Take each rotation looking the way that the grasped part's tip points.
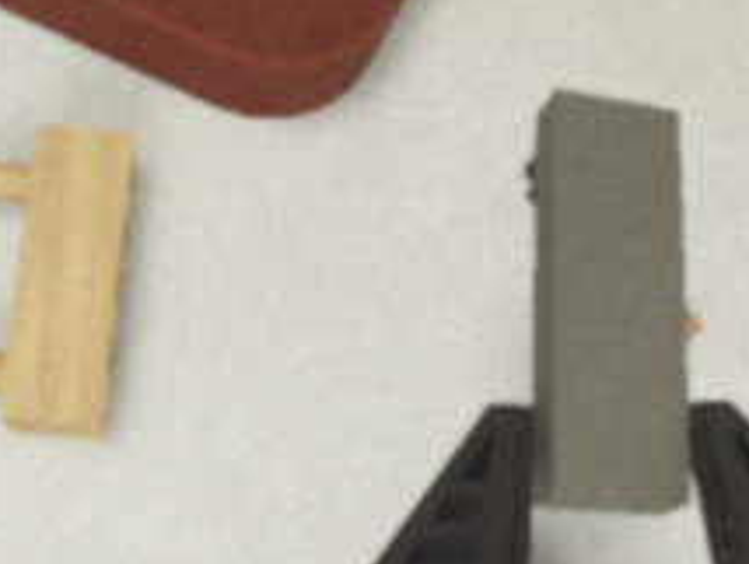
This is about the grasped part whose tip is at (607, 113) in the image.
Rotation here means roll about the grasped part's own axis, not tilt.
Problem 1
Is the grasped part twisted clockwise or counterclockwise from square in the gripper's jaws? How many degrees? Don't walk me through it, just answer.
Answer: Clockwise, 20°

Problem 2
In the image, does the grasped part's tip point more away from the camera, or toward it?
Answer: Away
